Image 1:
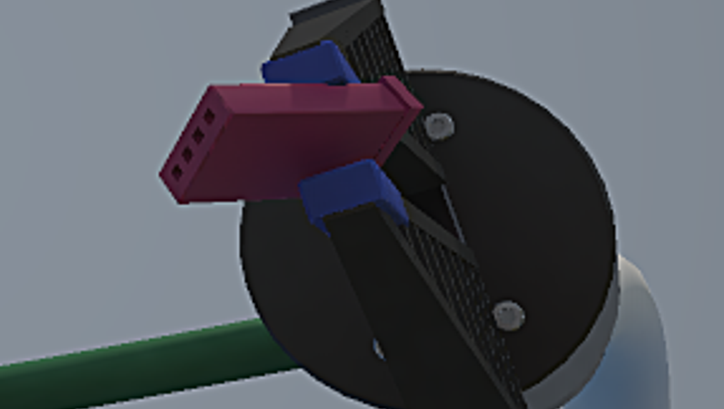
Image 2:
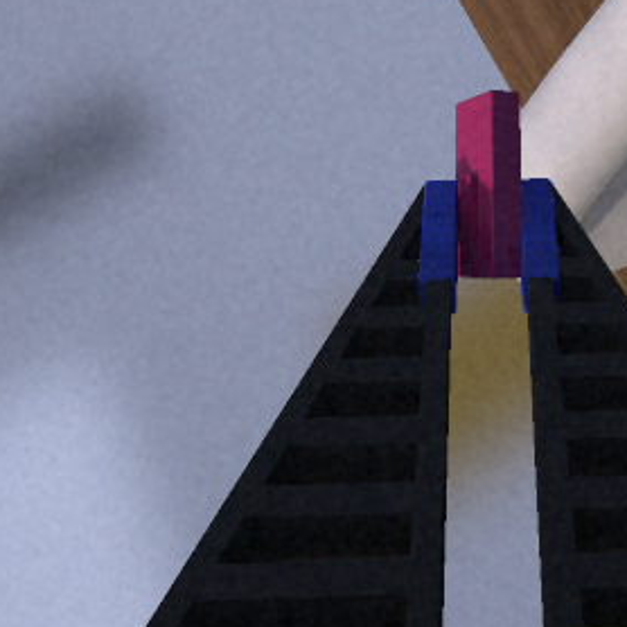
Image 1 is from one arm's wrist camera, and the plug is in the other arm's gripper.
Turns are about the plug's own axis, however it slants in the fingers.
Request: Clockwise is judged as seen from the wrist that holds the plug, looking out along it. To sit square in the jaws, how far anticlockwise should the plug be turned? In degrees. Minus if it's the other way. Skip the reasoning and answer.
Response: +25
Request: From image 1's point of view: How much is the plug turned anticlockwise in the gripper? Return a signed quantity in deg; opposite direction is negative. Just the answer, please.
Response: +25
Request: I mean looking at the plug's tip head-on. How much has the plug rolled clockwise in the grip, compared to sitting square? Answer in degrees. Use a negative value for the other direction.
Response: -25
